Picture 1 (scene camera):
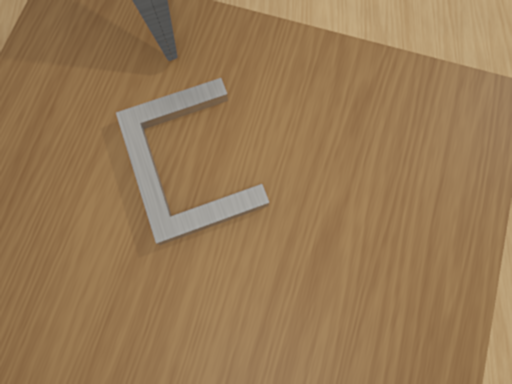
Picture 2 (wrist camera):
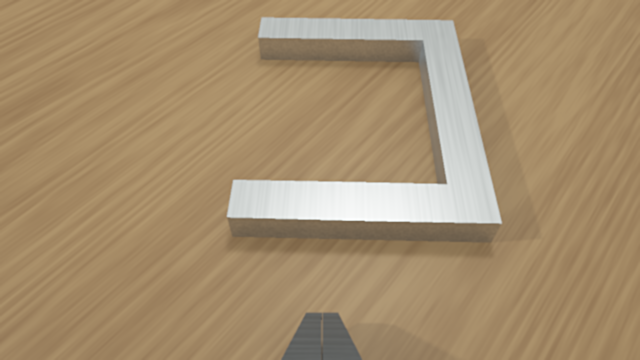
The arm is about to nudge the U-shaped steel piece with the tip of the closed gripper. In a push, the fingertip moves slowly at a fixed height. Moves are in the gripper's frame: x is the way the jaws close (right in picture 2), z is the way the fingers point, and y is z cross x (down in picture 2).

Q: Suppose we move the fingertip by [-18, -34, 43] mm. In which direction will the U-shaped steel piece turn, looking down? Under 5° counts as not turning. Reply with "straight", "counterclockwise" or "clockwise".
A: clockwise

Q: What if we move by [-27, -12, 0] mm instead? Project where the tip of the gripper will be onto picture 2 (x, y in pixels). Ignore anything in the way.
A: [223, 287]
